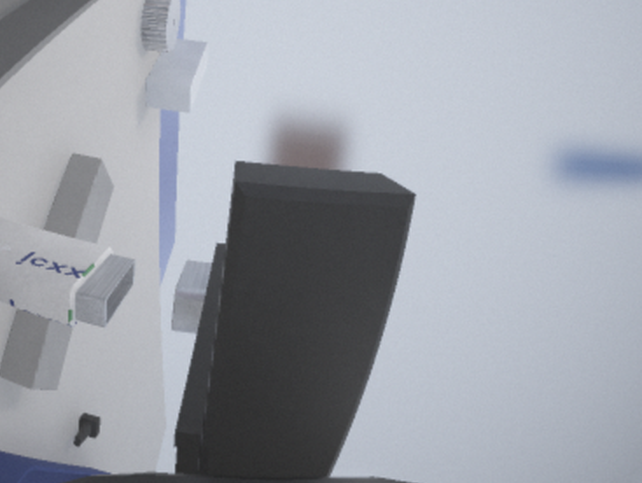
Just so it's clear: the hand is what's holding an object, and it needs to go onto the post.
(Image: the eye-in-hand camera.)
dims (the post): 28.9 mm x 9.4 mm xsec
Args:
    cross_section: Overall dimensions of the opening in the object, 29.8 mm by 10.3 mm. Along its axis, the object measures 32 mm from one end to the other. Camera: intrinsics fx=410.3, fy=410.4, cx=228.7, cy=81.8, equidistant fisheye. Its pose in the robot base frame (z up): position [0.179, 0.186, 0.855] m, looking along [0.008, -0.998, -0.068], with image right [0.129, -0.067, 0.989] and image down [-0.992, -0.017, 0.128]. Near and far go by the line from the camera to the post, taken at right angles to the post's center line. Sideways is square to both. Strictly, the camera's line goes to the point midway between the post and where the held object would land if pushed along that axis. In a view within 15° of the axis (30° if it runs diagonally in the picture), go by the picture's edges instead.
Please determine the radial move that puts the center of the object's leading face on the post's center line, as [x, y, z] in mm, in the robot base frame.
[-3.0, 1.3, 0.0]
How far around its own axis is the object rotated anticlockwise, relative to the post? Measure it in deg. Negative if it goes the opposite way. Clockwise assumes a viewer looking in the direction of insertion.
-11
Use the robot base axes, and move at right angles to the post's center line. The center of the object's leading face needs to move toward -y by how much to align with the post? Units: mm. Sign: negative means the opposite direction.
-1.3
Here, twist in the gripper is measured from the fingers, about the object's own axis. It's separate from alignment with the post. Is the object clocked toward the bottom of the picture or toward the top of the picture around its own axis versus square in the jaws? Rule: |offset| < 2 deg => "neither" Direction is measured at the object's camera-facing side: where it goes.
up
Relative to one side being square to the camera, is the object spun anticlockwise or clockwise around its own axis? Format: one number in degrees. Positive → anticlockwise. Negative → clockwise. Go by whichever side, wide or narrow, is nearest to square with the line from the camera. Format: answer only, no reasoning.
19
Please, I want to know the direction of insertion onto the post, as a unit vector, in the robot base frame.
[0.00, 0.00, -1.00]
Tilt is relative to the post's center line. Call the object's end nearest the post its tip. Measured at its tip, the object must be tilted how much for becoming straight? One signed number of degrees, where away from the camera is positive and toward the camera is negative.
+2°
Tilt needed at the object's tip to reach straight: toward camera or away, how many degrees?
Away, 2°
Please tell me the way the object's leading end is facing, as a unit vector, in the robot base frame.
[-0.02, 0.05, -1.00]
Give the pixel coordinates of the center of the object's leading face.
(179, 291)
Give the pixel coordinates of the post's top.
(121, 291)
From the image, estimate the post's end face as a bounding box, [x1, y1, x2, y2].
[103, 257, 136, 329]
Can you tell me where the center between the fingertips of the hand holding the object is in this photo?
(229, 285)
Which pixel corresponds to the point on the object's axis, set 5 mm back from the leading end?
(197, 294)
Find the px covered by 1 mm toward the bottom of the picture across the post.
3.4
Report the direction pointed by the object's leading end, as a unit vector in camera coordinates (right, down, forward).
[-0.99, -0.11, 0.02]
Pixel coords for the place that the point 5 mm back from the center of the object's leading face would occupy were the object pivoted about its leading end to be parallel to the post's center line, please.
(197, 295)
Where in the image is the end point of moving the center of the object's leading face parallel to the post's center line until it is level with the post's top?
(123, 280)
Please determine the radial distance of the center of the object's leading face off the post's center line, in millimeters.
3.3 mm
